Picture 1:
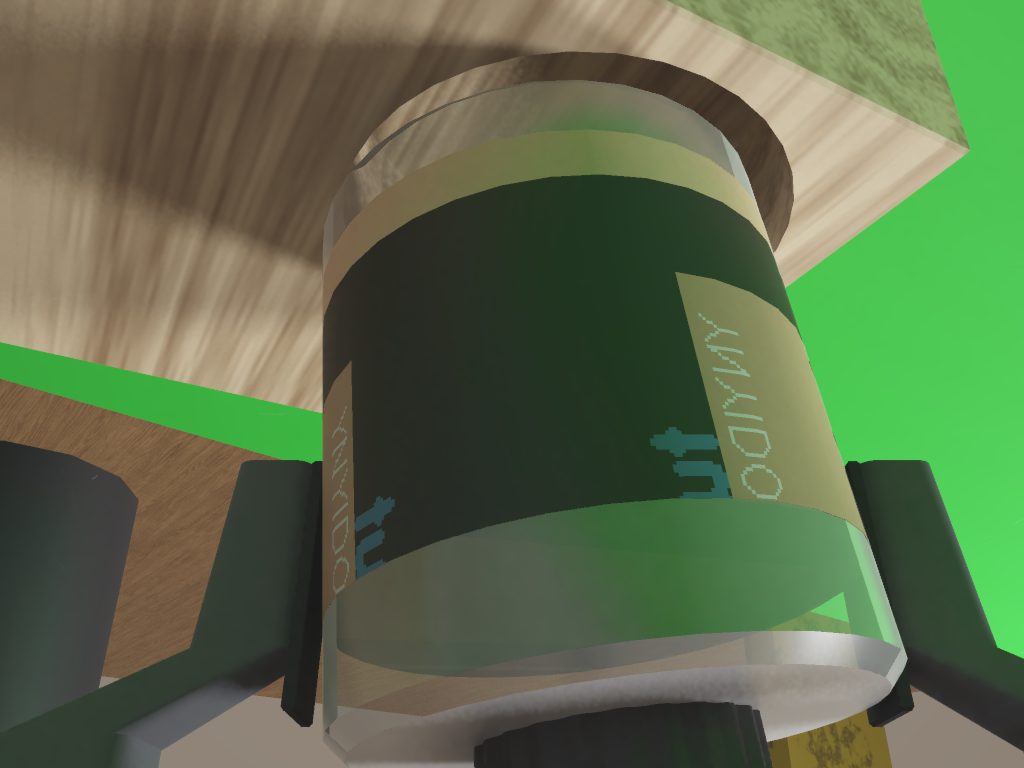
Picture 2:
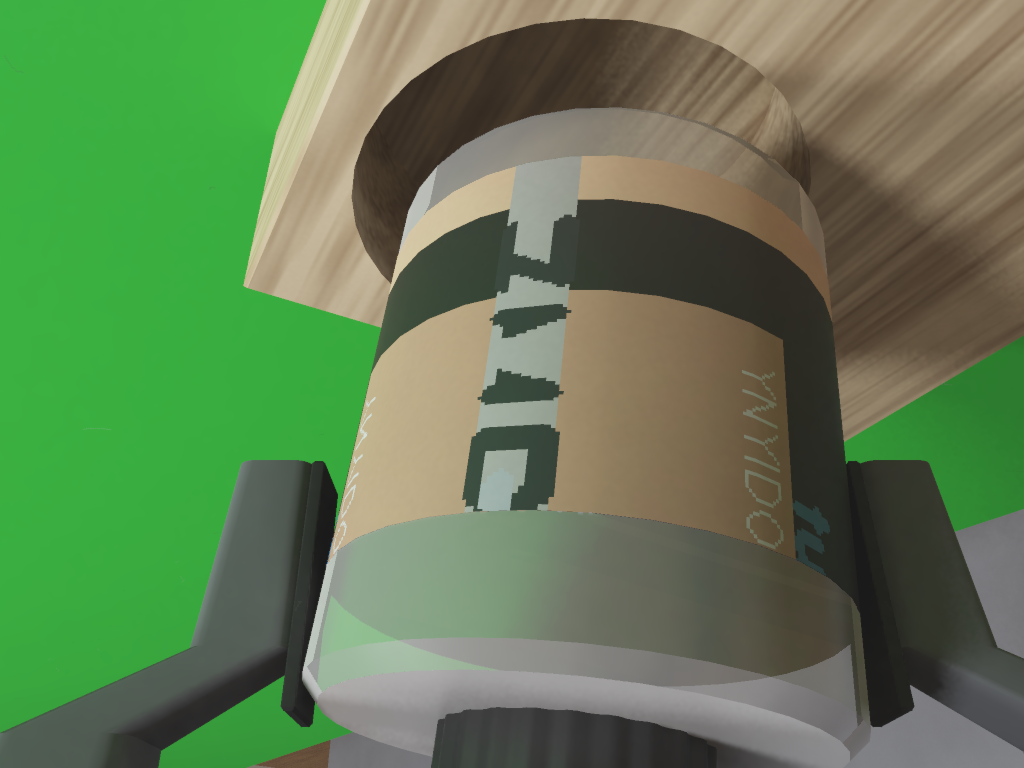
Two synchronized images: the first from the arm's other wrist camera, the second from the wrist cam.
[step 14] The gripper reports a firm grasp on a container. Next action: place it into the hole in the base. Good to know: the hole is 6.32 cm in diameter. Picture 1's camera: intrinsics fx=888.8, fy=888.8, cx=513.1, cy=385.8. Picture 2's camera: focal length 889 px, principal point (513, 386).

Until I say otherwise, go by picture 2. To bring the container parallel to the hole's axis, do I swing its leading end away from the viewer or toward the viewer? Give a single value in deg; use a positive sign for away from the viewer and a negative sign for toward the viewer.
1

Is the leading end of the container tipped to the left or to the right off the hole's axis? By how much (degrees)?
right, 6 degrees

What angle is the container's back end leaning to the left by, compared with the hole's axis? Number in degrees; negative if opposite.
6

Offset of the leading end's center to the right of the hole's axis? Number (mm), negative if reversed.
3.8

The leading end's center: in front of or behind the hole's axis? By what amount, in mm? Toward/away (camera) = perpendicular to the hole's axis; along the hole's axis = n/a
behind, 4.1 mm

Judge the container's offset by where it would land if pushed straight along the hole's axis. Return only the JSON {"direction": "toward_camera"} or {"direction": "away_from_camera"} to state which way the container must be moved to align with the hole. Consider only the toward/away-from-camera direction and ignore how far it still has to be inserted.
{"direction": "toward_camera"}
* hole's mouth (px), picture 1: (565, 231)
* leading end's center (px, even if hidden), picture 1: (536, 239)
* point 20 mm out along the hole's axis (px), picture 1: (570, 350)
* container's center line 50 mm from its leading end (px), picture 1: (593, 594)
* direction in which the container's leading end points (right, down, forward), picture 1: [-0.11, -0.85, 0.51]
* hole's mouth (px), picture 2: (578, 218)
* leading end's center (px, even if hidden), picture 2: (608, 259)
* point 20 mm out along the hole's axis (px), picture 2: (584, 332)
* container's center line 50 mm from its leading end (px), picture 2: (584, 603)
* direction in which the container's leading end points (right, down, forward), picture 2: [0.11, -0.85, 0.52]
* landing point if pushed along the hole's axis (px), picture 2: (606, 236)
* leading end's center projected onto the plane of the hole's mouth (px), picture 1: (536, 214)
